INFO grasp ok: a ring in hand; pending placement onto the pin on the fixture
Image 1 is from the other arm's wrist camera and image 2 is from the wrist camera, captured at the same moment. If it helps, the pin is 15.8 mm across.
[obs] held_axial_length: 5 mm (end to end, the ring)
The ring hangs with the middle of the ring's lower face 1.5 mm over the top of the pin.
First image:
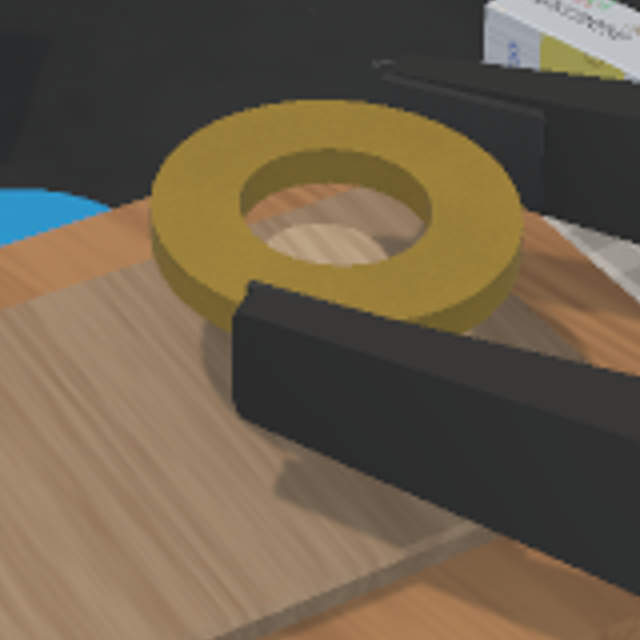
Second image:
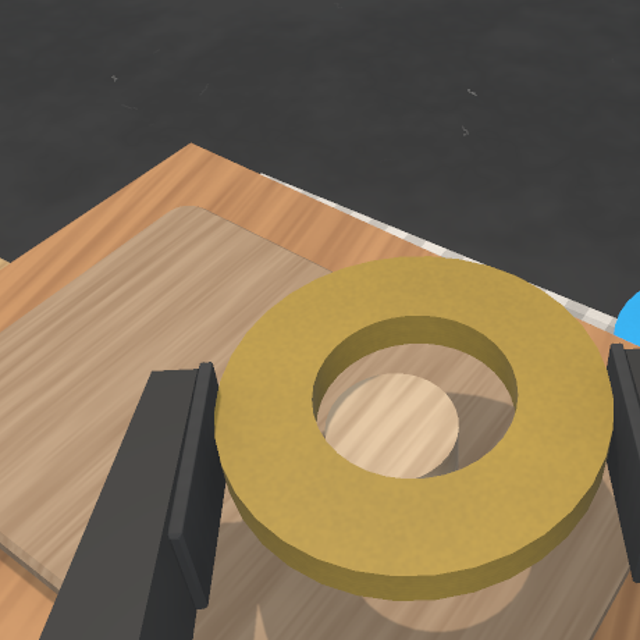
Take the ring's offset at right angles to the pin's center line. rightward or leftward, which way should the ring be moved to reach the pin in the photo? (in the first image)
leftward
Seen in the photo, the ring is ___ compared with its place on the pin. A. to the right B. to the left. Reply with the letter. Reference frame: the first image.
A
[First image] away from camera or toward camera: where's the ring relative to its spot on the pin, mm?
away from camera, 3 mm
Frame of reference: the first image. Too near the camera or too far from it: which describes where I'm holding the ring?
Too far from it.
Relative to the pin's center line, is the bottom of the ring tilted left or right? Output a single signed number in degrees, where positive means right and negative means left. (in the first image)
0.0
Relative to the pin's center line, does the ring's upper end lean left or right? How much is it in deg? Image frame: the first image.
0.0°
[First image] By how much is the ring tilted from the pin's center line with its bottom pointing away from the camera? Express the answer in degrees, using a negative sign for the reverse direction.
0.0
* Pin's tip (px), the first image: (323, 263)
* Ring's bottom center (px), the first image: (334, 240)
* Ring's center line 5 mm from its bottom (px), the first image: (335, 206)
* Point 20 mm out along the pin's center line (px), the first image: (327, 124)
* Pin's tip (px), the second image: (392, 425)
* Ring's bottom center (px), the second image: (416, 418)
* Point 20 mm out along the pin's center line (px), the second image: (384, 307)
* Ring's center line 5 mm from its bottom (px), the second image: (415, 391)
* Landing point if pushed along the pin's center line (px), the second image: (416, 426)
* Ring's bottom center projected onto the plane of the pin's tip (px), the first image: (334, 250)
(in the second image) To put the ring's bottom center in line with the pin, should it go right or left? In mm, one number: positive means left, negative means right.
3
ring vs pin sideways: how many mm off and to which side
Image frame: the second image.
3 mm, right
